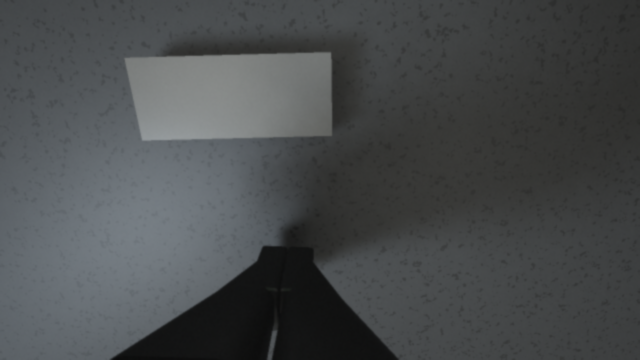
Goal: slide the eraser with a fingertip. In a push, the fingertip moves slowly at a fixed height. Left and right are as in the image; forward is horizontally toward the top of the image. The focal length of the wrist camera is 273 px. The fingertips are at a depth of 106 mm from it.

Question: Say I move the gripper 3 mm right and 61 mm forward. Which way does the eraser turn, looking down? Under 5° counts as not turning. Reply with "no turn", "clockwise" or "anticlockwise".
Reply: anticlockwise
